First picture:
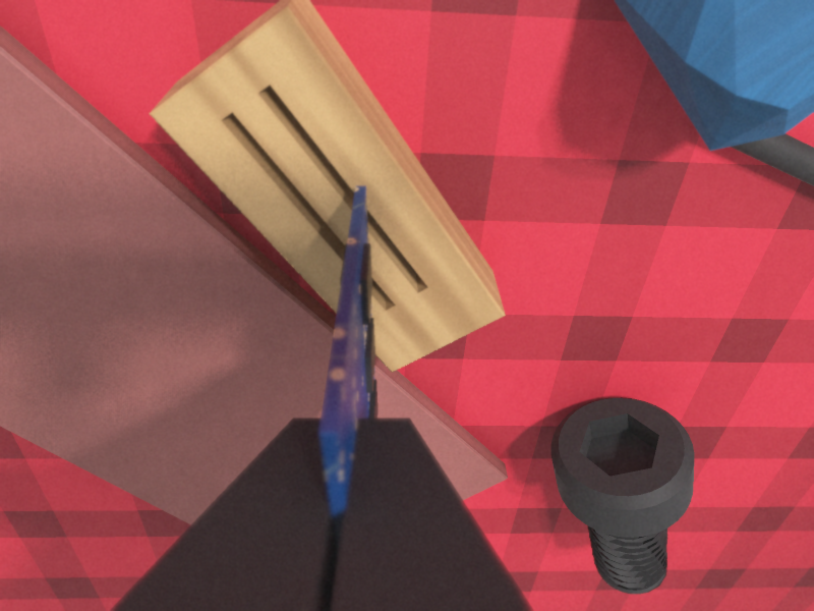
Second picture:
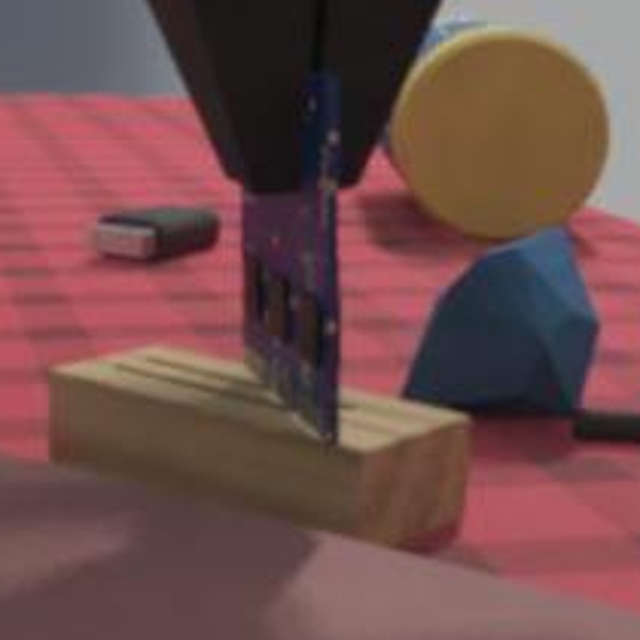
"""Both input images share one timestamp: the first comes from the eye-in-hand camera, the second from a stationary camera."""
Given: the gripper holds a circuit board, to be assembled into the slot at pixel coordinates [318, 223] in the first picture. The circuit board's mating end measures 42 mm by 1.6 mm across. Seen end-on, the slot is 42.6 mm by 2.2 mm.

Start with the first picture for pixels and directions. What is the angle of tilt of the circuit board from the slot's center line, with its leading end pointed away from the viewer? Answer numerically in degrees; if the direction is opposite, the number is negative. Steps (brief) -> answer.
If it were straight, the circuit board would be seen about 36° from end-on
It's seen about 37° from end-on
Its back end leans 37 - 36 = 1° away from the viewer, so its leading end points toward the viewer
=> -1
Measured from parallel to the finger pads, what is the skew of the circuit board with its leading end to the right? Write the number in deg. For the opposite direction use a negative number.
0
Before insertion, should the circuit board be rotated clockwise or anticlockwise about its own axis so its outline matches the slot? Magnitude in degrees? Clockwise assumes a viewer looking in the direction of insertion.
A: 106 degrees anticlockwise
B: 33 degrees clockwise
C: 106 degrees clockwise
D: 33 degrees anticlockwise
D
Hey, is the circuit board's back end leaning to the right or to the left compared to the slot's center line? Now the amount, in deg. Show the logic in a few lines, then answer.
Leading end at [366, 294]
30 mm back along its center line: [354, 427]
If it were straight, that would be at [364, 425]
The difference has a component of 9.0 px to the left
At about 7.35 px/mm, that's 9.0 / 7.35 = 1.2 mm
Its back end leans asin(1.2 / 30) = 2° that way, so its leading end points to the right
=> left, 2 degrees
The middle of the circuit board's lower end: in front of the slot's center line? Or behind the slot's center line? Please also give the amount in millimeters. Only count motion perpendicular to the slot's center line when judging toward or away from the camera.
behind, 12.5 mm
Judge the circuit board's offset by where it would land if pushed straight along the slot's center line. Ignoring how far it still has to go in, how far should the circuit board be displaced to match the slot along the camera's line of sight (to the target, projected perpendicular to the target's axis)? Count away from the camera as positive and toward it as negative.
-12.5 mm
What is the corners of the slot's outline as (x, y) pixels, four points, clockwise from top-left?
[220, 120], [232, 112], [395, 305], [385, 310]
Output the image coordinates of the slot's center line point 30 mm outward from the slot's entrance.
[299, 344]
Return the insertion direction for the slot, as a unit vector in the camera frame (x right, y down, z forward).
[-0.04, -0.61, 0.79]
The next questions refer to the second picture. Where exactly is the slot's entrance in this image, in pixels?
[214, 390]
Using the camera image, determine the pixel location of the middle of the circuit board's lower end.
[287, 402]
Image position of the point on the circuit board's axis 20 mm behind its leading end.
[286, 267]
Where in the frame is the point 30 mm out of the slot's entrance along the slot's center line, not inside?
[218, 194]
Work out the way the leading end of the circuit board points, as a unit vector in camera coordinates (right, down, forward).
[0.02, 0.97, 0.24]
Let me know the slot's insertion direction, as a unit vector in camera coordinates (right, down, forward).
[-0.02, 0.98, 0.22]
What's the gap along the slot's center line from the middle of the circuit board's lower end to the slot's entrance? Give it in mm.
1.4 mm
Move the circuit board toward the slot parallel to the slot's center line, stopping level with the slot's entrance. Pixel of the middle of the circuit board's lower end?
[287, 411]
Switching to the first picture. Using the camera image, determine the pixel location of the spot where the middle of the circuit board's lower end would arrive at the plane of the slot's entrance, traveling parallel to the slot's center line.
[366, 289]
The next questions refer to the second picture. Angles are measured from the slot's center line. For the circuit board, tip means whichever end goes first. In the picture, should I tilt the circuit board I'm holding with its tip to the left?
Yes
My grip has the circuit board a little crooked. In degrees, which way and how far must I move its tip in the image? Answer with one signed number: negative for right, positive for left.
2°
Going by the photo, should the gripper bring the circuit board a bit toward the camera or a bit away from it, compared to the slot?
A bit away from the camera, 11.0 mm.
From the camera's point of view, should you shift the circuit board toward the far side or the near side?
The far side
